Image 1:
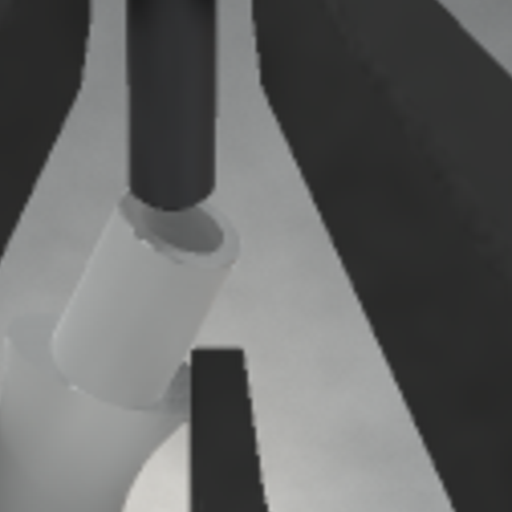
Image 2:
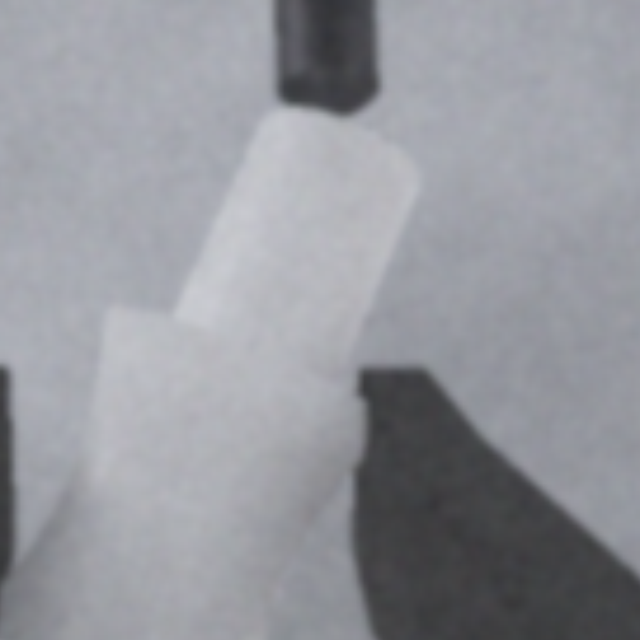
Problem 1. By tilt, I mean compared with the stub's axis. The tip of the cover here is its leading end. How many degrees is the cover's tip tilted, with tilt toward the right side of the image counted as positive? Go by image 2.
23°
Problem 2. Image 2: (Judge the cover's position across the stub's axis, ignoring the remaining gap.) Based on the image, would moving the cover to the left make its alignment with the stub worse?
No
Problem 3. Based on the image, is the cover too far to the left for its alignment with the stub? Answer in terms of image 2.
No
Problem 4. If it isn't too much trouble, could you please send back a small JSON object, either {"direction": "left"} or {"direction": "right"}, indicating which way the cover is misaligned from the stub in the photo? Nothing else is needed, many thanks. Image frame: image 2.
{"direction": "right"}
